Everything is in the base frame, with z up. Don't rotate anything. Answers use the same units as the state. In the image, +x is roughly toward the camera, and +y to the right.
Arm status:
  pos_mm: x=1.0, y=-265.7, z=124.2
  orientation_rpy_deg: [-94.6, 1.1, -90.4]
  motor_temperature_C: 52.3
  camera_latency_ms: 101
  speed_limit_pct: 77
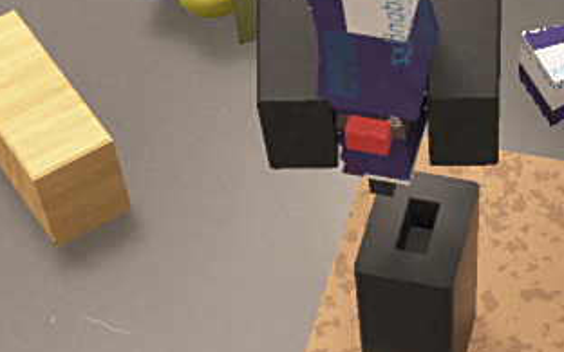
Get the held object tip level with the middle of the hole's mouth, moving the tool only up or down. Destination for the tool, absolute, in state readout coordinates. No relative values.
x=1.0, y=-265.7, z=111.9
